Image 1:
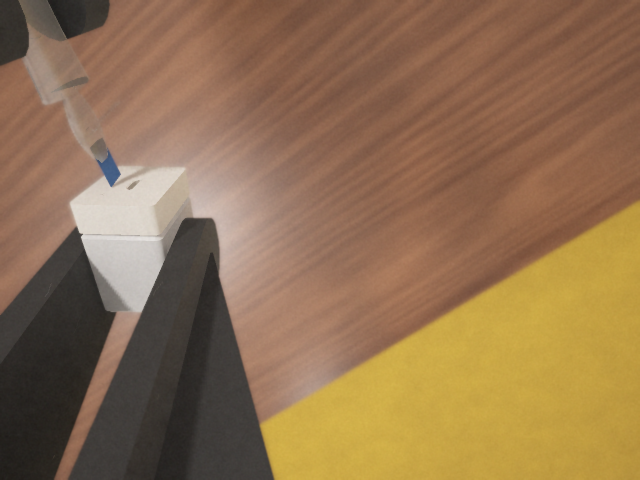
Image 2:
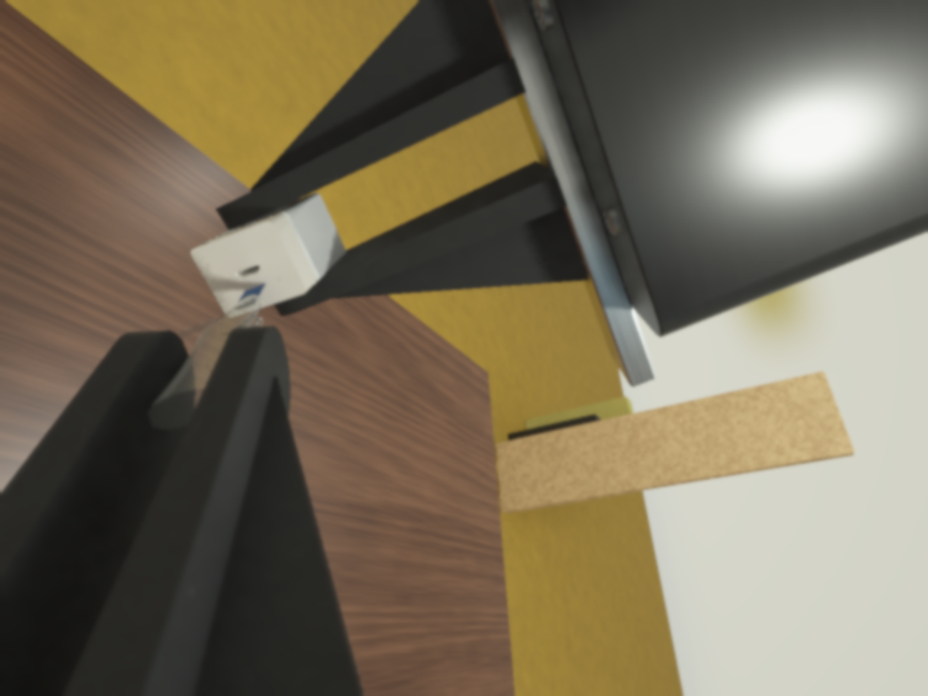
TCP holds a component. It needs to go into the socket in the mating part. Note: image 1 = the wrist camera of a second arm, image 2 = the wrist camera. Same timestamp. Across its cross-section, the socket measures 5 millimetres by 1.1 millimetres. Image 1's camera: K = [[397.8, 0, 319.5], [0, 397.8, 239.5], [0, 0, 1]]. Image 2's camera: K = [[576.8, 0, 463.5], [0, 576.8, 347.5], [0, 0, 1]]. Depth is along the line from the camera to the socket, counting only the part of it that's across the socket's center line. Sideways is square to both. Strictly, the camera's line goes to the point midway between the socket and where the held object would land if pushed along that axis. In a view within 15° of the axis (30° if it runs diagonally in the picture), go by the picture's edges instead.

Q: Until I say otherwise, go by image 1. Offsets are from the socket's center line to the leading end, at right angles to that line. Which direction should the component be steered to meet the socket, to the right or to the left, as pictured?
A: It should be steered to the right.
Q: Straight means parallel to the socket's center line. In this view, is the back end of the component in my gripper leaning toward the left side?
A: Yes
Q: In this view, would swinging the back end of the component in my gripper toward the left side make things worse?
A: Yes
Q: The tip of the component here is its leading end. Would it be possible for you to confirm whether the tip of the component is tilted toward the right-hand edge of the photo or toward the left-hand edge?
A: It is tilted toward the right-hand edge.
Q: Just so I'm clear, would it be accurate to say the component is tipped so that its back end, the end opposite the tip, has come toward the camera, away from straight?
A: Yes
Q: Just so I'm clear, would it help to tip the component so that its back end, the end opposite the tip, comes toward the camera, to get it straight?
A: No
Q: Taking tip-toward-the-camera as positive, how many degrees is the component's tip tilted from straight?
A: -6 degrees
